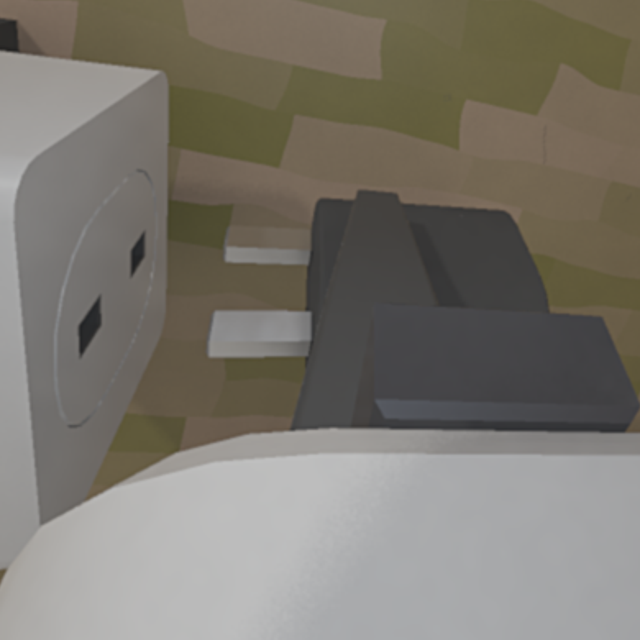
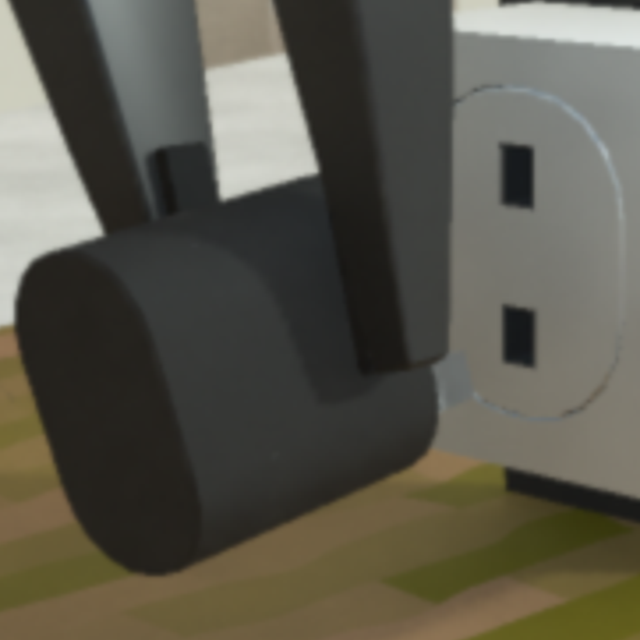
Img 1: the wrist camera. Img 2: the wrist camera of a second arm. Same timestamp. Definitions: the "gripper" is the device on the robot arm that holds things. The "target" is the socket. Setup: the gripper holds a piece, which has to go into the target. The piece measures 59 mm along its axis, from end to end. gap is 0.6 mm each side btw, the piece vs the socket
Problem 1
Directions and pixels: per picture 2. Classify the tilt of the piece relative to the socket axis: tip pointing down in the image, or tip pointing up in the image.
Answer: Up
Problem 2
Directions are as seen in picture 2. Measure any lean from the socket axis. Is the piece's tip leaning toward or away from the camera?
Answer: It's leaning toward the camera.
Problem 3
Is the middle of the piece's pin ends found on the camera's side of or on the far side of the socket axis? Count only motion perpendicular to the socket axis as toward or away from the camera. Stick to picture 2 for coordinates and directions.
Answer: Far side
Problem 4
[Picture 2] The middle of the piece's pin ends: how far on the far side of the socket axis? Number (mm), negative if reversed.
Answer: 0.7
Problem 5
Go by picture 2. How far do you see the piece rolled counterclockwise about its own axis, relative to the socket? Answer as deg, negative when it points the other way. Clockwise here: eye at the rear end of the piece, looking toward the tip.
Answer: 14
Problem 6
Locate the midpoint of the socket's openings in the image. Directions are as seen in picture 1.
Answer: (116, 285)
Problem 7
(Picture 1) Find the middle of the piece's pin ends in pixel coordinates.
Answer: (217, 284)
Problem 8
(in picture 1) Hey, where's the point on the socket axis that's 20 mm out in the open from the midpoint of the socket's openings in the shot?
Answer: (237, 291)
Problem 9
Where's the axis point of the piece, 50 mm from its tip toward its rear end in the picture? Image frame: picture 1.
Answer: (473, 290)
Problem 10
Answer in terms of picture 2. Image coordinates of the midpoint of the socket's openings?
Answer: (517, 257)
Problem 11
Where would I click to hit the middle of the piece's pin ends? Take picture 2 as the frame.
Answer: (441, 292)
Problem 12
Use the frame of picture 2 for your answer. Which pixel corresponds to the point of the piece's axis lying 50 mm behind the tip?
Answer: (159, 398)
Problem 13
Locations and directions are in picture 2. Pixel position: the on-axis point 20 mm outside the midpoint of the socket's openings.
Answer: (422, 283)
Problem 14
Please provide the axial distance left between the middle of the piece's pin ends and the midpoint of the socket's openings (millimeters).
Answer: 16.2 mm
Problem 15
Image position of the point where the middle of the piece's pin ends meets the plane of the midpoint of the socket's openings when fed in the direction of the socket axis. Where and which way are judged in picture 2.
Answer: (517, 271)
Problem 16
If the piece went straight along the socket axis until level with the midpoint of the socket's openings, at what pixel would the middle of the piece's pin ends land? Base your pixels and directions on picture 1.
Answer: (120, 280)
